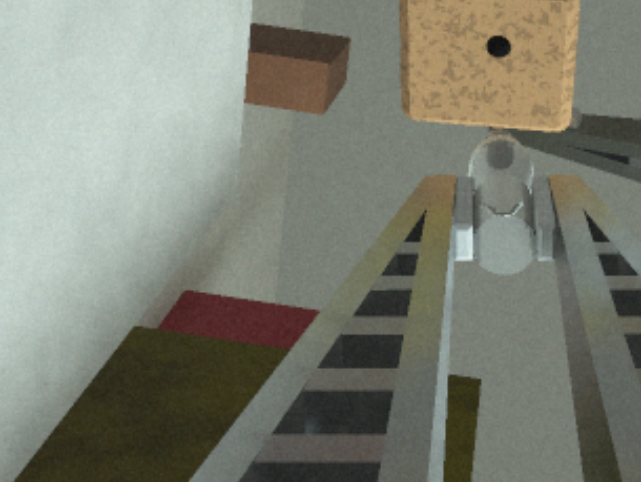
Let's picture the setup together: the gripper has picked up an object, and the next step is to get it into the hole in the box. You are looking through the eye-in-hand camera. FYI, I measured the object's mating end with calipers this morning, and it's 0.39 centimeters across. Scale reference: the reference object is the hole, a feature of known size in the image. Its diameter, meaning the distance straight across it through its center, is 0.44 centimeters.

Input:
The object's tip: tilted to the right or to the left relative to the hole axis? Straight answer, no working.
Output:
Left
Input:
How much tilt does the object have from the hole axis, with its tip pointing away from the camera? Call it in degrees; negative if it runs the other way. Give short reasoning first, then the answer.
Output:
Tip at [499, 140]
30 mm back along its center line: [503, 214]
If it were straight, that would be at [473, 266]
The difference has a component of 51.1 px nearer to the camera
At about 6.46 px/mm, that's 51.1 / 6.46 = 7.9 mm
Its back end leans asin(7.9 / 30) = 15° that way, so its tip points further from the camera
=> 15
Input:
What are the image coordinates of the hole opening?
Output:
[498, 46]
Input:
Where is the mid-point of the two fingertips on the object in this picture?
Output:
[502, 191]
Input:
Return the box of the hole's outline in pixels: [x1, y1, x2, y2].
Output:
[486, 35, 511, 58]
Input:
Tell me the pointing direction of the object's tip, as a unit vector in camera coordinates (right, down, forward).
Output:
[0.01, -0.26, 0.97]
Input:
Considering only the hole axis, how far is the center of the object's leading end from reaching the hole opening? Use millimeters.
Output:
29.2 mm
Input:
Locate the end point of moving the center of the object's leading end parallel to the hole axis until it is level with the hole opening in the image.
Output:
[517, 52]
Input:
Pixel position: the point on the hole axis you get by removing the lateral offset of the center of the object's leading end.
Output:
[477, 134]
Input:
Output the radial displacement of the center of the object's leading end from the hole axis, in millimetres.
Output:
3.4 mm
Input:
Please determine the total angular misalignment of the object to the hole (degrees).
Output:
16 degrees
